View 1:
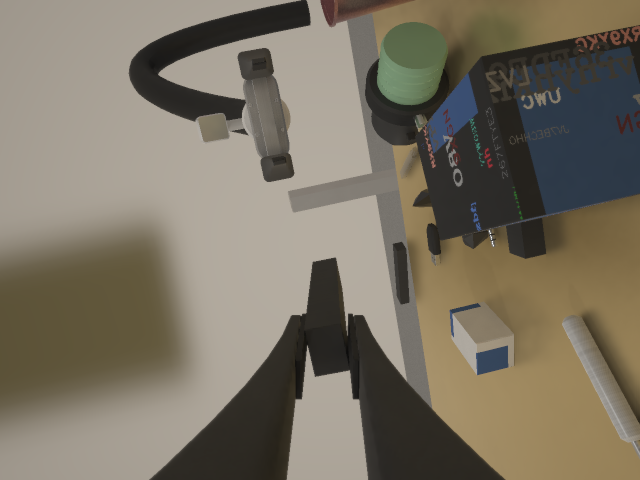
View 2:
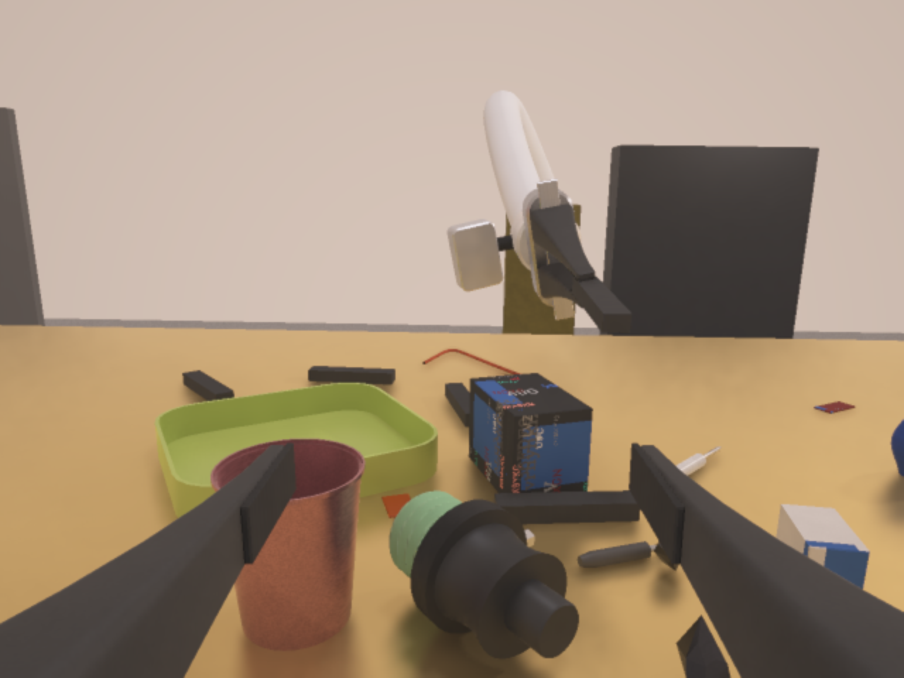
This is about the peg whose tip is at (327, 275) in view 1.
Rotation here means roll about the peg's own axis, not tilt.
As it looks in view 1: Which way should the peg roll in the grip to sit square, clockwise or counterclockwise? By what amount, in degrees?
11 deg clockwise
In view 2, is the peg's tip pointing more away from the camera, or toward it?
Toward
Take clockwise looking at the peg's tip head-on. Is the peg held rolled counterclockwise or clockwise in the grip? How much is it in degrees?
11 deg clockwise
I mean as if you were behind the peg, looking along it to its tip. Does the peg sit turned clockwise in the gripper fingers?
No
